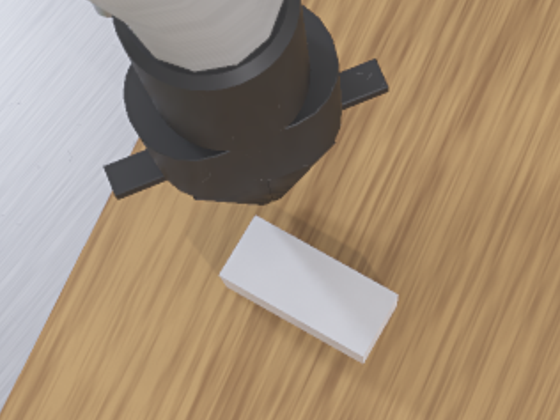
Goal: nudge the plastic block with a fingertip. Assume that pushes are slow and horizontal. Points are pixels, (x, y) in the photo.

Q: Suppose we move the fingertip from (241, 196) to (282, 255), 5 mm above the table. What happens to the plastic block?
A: It slides along with almost no turn.
